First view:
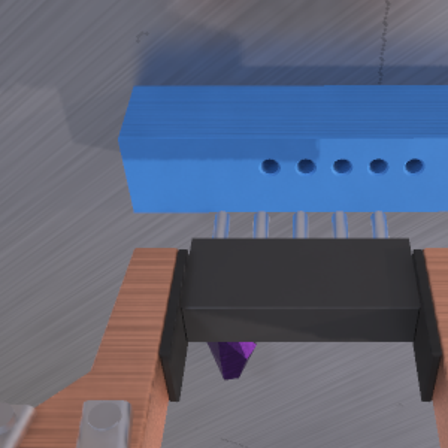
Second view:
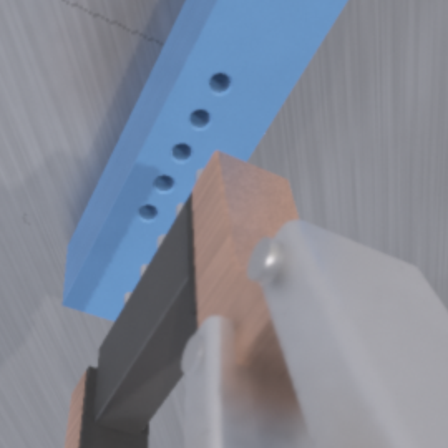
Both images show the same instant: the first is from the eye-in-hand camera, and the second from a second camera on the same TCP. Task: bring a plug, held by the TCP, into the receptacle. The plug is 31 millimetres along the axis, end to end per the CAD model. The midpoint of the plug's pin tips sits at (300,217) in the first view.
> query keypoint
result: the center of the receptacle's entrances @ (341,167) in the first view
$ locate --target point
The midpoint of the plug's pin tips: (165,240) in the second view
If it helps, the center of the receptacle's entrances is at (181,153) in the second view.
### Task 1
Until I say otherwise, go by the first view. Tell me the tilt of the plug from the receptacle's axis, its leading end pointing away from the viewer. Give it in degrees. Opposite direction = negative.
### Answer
2
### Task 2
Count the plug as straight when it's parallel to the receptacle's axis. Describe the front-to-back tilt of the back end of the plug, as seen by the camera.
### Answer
Leaning toward the camera
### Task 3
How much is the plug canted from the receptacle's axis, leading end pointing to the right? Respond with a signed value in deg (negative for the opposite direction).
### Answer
0
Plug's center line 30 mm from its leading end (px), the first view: (300,323)
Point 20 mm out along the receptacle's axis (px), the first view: (346,227)
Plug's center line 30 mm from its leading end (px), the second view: (165,356)
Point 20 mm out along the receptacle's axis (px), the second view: (187,215)
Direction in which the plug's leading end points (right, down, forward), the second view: [0.00, -0.71, 0.71]
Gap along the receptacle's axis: 16.7 mm
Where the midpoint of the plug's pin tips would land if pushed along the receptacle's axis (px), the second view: (162,189)
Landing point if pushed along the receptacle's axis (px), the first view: (300,168)
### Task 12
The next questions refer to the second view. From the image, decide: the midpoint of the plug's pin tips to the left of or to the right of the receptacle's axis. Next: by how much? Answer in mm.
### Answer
Left, 4.4 mm
